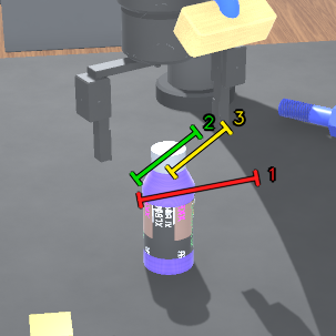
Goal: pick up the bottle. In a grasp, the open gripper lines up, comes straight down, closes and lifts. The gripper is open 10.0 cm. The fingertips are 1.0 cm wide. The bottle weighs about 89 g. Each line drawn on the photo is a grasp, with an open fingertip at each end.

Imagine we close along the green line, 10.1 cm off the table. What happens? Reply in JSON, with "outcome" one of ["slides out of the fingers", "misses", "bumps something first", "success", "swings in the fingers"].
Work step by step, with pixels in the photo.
Open fingertips: [135, 178] and [196, 132]
Way in: clear.
The fingers overlap it by 0.5 cm from their tips.
Width at the pads: 2.7 cm
Once gripped, the pads press on it head-on.
Weight: about 89 g
Center of mass: [168, 213], 0.1 cm horizontally from the middle of where it's gripped
The pads can hold that.
Answer: {"outcome": "success"}
